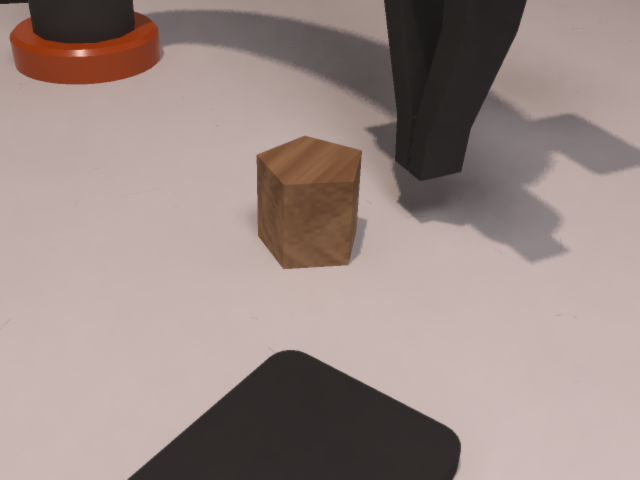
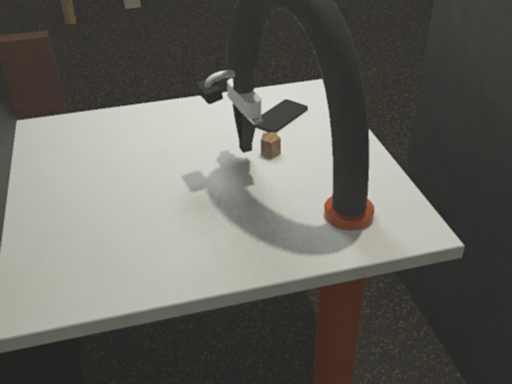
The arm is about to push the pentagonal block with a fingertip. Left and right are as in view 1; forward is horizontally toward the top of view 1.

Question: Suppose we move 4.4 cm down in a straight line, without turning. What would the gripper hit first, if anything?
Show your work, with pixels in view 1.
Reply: Path of the gripper's tip: [427, 165] to [417, 250]
Height above the table: 2.4 cm to -2.0 cm
After 2.5 cm, a finger hits the table at [442, 210].
Answer: The table
